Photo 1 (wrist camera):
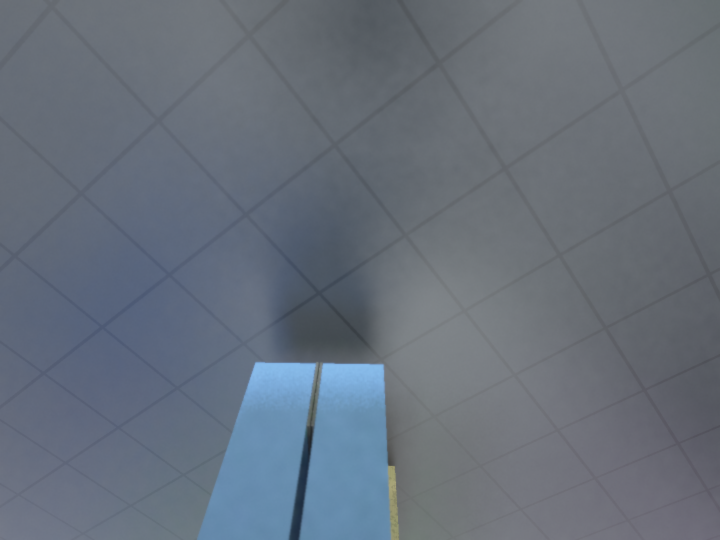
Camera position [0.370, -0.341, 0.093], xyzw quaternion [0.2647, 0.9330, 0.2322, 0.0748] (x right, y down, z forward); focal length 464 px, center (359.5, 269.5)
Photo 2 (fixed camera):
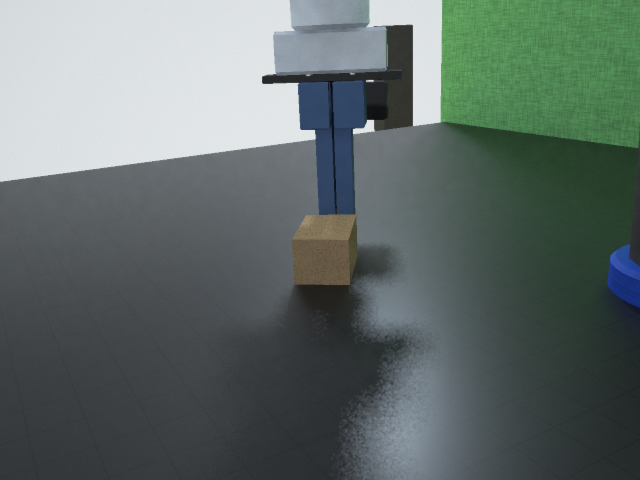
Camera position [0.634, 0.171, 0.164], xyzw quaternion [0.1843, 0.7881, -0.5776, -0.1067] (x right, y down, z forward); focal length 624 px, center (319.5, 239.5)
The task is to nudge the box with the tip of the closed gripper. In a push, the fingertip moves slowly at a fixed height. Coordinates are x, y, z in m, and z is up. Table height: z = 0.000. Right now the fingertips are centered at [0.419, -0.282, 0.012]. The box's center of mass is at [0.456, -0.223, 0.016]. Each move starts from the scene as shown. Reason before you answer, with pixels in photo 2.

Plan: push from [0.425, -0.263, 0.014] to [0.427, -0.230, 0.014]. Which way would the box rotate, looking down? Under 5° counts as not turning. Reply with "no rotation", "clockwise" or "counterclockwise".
Center of mass: [326, 247]
Path: [341, 230] to [357, 241]
Looking along the push, its line passes 0.029 m left of the center of mass.
Pushing on the left turns it clockwise.
Answer: clockwise

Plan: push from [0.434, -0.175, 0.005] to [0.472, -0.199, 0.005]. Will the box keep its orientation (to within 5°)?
Center of mass: [326, 247]
Path: [386, 277] to [321, 276]
Looking along the push, its line passes 0.029 m left of the center of mass.
Pushing on the left turns it clockwise.
Answer: No

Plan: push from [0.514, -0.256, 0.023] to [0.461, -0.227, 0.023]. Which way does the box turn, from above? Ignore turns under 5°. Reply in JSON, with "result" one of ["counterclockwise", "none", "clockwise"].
Center of mass: [326, 247]
Path: [237, 240] to [318, 238]
Looking along the push, its line passes 0.001 m left of the center of mass.
That leaves almost no lever to turn it.
Answer: {"result": "none"}

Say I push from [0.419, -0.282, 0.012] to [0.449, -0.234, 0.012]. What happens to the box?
Center of mass: [326, 247]
Path: [337, 225] to [329, 247]
Looking along the push, its line passes 0.001 m left of the center of mass.
That leaves almost no lever to turn it.
Answer: It slides along with almost no turn.

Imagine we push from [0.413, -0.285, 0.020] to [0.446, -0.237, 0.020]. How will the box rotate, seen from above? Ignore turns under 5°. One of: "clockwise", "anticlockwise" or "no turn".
Center of mass: [326, 247]
Path: [341, 214] to [330, 235]
The line of the push goes through the center of mass.
That leaves almost no lever to turn it.
Answer: no turn

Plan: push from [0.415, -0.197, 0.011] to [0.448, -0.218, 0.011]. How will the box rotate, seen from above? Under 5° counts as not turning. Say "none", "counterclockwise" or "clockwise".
Center of mass: [326, 247]
Path: [393, 255] to [340, 255]
The line of the push goes through the center of mass.
That leaves almost no lever to turn it.
Answer: none

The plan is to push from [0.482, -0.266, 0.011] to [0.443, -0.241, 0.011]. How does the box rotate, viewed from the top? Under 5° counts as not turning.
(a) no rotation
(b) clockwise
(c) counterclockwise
Center of mass: [326, 247]
Path: [274, 244] to [332, 245]
Looking along the push, its line passes 0.022 m left of the center of mass.
Pushing on the left turns it clockwise.
Answer: b
